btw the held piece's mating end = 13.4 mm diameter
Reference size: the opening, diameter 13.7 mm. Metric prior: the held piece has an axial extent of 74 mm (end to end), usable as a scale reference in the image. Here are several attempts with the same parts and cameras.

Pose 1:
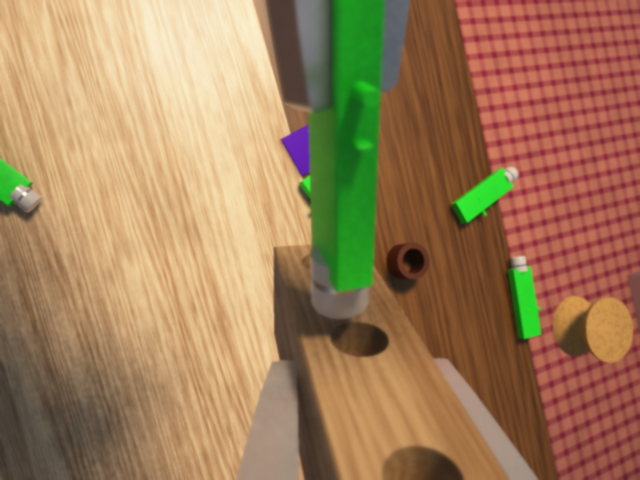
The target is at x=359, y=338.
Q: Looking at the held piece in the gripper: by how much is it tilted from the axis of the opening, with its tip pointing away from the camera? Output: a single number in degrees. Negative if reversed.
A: 3.8

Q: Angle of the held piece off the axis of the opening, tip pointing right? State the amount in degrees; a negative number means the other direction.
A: 2.3
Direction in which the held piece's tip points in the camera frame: [0.01, 0.88, 0.48]
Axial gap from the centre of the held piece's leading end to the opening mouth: 0.007 m

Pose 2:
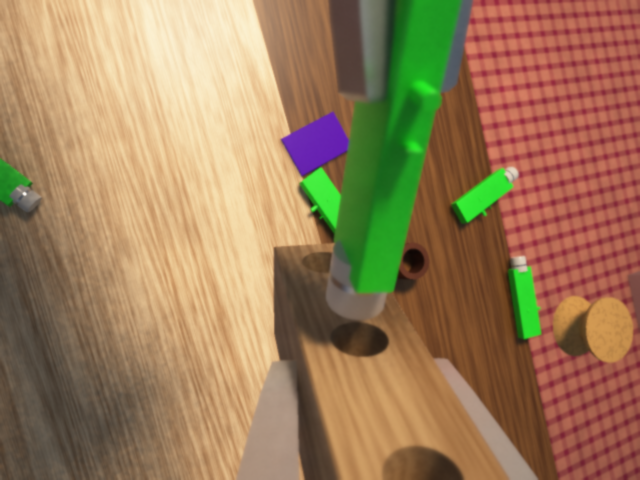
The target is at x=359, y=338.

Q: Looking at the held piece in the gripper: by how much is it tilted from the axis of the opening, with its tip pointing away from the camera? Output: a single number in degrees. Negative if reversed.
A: 5.2

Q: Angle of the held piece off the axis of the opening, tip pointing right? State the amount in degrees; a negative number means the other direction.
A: -5.3
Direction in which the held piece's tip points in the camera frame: [-0.12, 0.85, 0.51]
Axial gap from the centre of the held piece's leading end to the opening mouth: 0.009 m

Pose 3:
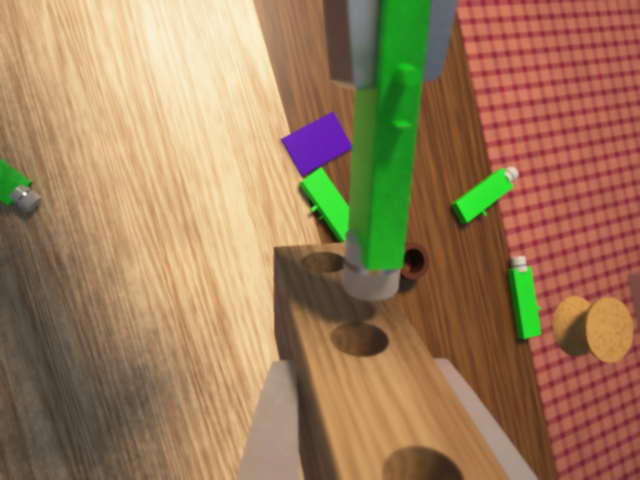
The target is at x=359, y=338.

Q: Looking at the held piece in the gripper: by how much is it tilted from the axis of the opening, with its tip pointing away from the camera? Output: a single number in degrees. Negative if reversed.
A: 0.6

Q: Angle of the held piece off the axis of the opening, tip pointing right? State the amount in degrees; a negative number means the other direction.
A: 0.5
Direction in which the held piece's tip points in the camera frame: [-0.02, 0.90, 0.43]
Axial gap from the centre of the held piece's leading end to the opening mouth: 0.009 m

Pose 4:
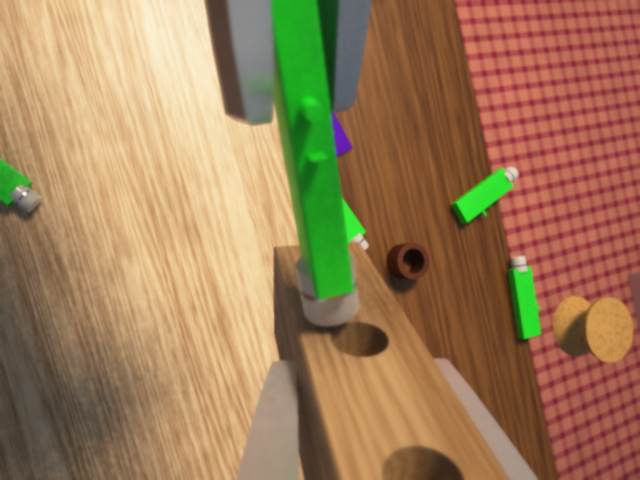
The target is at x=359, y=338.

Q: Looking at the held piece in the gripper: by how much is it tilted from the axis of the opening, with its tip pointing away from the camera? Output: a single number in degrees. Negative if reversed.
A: 2.5

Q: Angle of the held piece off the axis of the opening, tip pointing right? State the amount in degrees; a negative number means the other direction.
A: 9.7
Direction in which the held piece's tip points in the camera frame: [0.14, 0.88, 0.45]
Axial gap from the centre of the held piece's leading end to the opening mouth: 0.003 m

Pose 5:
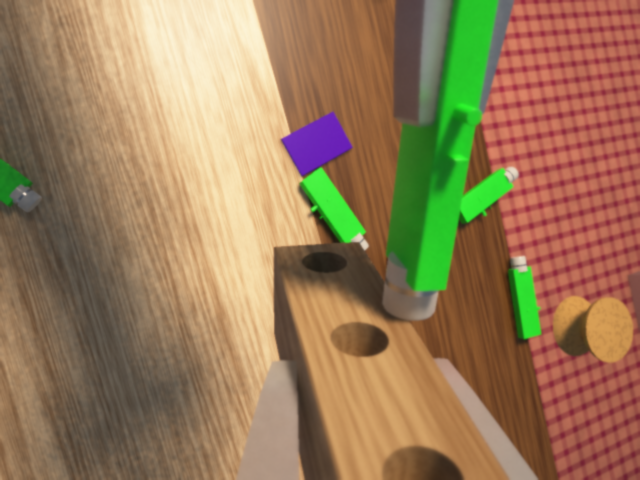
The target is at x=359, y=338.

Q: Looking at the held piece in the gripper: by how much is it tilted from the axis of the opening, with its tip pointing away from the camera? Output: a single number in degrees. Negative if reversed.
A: -2.5

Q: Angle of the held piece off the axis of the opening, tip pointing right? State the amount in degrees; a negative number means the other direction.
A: -1.4
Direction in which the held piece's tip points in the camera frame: [-0.07, 0.92, 0.39]
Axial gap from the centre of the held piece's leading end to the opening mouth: 0.000 m

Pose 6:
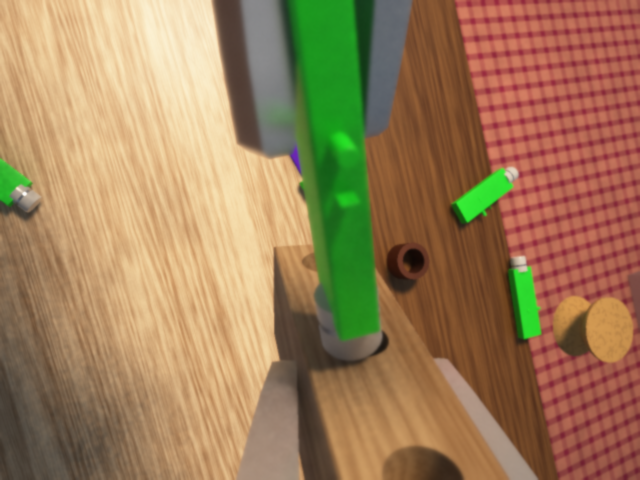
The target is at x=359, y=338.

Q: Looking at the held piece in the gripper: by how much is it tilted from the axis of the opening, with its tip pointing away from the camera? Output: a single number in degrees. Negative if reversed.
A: 9.9

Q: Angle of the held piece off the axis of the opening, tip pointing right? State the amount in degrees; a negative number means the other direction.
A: 8.1
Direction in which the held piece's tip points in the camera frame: [0.13, 0.82, 0.55]
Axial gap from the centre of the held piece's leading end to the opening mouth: 0.003 m

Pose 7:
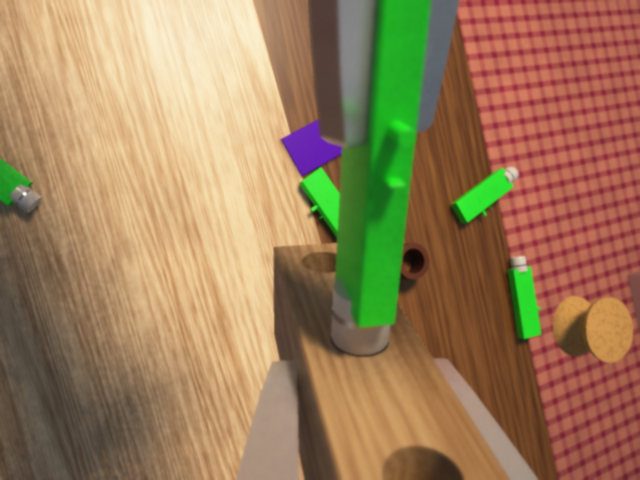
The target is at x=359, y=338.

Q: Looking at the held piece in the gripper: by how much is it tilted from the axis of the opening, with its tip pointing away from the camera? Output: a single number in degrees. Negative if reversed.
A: 0.0

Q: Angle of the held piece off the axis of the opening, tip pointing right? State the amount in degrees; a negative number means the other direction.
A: 0.0
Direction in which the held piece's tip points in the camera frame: [-0.03, 0.91, 0.42]
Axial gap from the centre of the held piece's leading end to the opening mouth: 0.000 m

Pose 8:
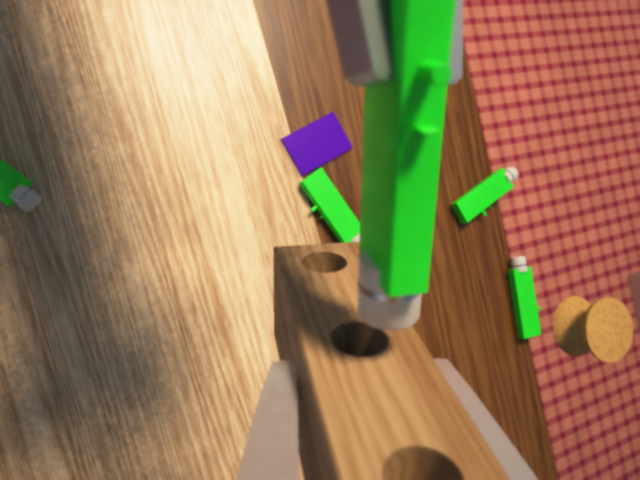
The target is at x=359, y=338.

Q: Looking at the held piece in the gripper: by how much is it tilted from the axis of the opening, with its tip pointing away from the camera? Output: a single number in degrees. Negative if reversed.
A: -1.1

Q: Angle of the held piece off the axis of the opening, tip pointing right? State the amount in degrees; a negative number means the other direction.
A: 2.1
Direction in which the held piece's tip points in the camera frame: [0.00, 0.92, 0.40]
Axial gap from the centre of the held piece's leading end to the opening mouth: 0.010 m
